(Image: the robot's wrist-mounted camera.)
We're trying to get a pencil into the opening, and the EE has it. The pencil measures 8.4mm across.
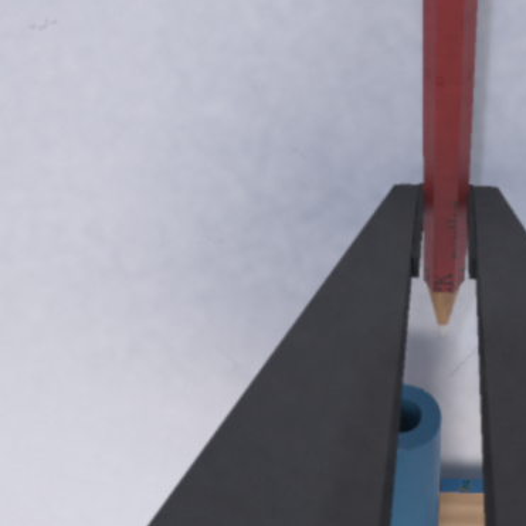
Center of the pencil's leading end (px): (442,334)
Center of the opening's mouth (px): (401,415)
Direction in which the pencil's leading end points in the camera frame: [-0.02, 0.76, 0.65]
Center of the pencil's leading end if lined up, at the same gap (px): (400,365)
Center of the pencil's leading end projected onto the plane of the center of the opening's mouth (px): (441,384)
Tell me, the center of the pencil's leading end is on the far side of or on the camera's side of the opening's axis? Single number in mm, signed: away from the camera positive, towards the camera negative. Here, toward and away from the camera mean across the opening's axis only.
8.4
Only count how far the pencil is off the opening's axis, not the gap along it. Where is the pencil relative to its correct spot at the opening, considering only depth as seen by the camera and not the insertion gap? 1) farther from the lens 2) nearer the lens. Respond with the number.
1
